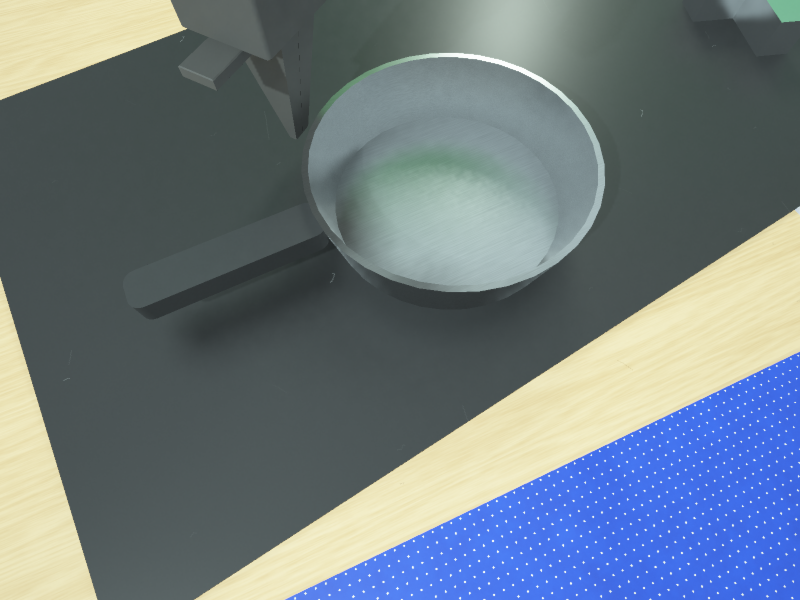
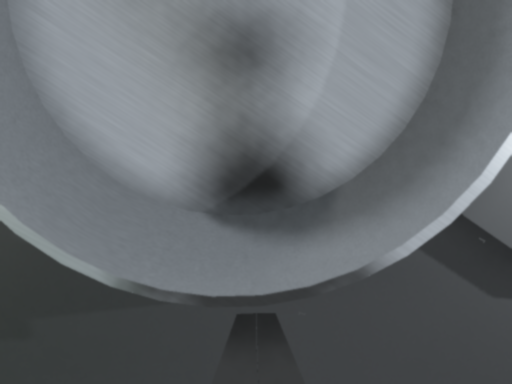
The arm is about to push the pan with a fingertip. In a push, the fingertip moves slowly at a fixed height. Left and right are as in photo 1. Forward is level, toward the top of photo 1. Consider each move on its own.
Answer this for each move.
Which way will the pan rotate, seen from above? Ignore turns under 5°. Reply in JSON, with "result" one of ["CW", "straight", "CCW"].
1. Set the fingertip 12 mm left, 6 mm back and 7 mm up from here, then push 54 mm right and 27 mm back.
{"result": "straight"}
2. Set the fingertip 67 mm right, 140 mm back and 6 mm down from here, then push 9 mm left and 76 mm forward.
{"result": "CW"}
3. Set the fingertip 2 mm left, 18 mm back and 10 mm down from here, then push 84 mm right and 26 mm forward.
{"result": "CW"}
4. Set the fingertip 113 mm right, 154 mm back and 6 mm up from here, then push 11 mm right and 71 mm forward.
{"result": "CCW"}
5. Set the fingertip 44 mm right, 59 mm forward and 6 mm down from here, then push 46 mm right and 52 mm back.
{"result": "CW"}
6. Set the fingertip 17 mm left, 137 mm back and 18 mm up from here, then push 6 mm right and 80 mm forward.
{"result": "CW"}
